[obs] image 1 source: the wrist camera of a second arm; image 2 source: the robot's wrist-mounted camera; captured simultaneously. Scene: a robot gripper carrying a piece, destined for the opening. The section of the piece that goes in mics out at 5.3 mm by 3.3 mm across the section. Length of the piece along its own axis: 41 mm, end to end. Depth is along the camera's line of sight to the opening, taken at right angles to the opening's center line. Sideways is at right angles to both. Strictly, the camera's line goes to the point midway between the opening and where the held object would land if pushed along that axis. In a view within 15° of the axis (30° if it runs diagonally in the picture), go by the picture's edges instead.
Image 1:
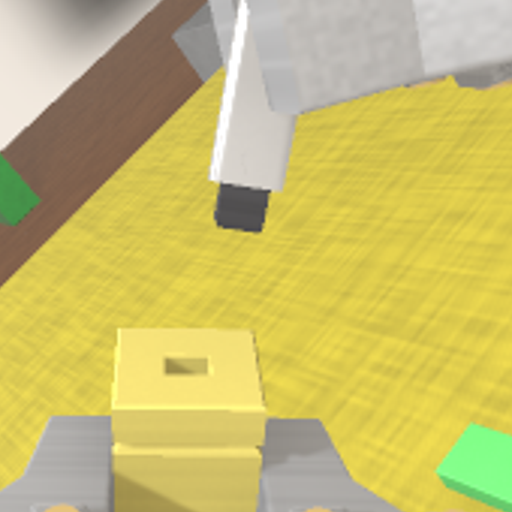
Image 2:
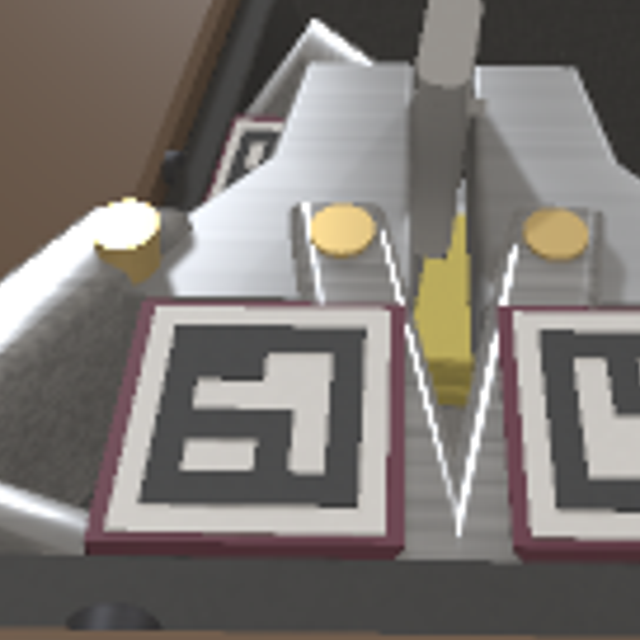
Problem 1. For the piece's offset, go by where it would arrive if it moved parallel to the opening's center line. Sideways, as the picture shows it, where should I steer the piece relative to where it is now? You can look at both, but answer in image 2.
Further right

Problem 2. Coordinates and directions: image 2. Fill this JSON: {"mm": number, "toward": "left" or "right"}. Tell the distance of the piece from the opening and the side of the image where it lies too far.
{"mm": 2.8, "toward": "left"}

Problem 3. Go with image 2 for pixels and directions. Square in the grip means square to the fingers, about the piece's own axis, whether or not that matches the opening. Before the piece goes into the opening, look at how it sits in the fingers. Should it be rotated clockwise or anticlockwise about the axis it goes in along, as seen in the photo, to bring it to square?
It should be rotated anticlockwise.

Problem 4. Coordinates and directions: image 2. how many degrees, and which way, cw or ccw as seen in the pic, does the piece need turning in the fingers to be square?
9.5° ccw

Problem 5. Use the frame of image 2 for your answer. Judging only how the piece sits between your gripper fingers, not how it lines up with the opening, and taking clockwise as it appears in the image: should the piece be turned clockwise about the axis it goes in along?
No

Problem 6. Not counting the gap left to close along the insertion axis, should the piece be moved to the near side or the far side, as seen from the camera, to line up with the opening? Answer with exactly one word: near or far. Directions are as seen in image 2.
far

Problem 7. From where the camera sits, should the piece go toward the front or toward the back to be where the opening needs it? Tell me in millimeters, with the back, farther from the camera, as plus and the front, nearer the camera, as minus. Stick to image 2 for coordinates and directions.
+4.2 mm

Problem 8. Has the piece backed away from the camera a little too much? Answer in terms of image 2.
No

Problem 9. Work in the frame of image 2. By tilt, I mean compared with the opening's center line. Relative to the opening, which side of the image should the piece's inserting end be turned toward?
Right

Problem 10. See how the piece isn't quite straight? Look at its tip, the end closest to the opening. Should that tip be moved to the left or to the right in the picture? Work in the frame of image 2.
Right

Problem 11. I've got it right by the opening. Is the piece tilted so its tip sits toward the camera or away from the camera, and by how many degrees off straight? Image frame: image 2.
Tip away from the camera, 18.1°

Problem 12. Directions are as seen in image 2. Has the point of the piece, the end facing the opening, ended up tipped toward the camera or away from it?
Away from it

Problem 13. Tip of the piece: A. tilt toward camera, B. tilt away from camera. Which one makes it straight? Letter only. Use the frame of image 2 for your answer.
A
